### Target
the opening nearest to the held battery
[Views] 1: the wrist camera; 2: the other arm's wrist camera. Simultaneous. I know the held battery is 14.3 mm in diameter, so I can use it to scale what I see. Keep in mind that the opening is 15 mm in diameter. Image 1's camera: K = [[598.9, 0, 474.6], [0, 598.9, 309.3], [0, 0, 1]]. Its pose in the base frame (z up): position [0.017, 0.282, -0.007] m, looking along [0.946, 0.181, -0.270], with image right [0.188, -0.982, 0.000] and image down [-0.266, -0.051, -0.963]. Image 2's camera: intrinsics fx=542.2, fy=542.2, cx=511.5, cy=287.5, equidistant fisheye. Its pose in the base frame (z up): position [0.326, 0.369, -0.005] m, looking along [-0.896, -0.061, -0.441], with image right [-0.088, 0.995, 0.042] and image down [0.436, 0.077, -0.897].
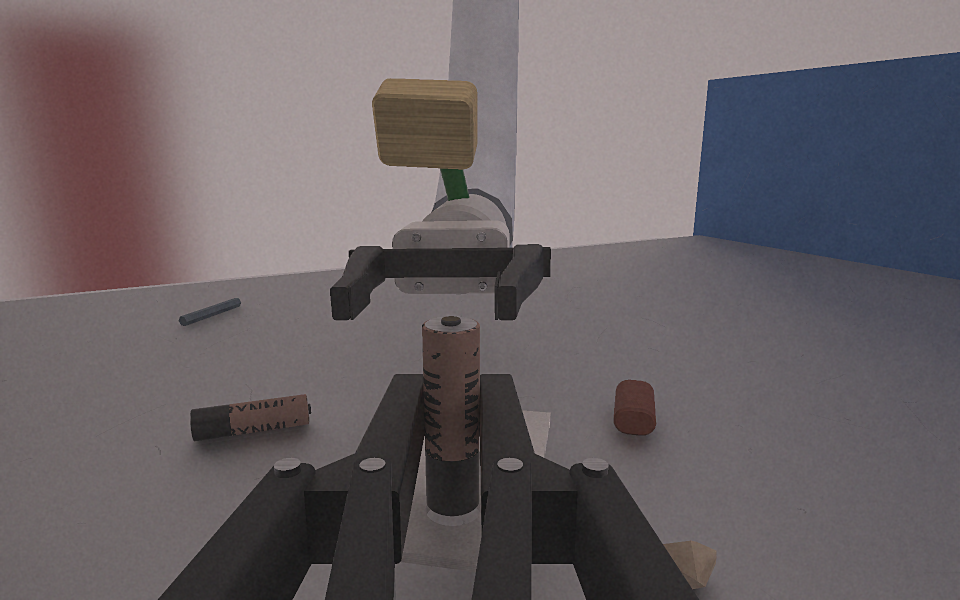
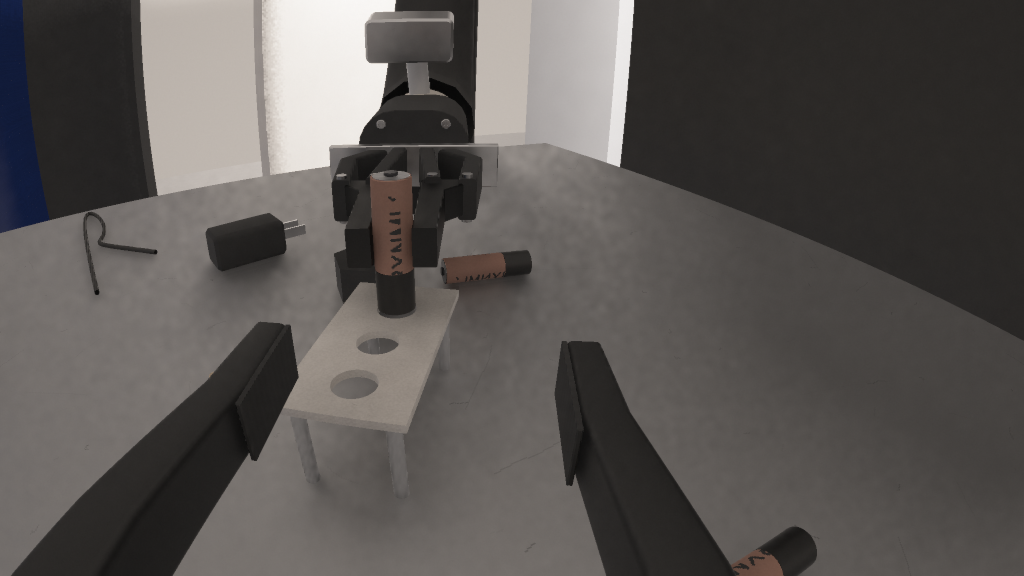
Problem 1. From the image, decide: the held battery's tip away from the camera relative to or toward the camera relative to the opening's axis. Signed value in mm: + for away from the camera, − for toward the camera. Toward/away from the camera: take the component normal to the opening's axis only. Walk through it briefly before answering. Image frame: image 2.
Image 2: bottom at [396, 306], opening at [396, 308]
Image 1: bottom at [453, 501], opening at [453, 508]
Let g be the gap along the axis, d the offset away from image 2's camera, and s the offset to the right in image 2
s ≈ 0.1 mm
In image 2 it looks 0.7 mm out along the axis: 0.88 g + 0.47 d = 0.7
In image 1 it looks 1.8 mm out along the axis: 0.83 g - 0.56 d - 0.04 s = 1.8
Solving: g = 1.4 mm, d = -1.1 mm
So: -1.1
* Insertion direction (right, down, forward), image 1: [0.00, 0.96, 0.27]
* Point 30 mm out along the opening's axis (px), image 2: [392, 233]
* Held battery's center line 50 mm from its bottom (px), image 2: [390, 175]
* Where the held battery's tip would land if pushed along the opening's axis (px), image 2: [397, 310]
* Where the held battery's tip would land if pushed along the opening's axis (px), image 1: [453, 506]
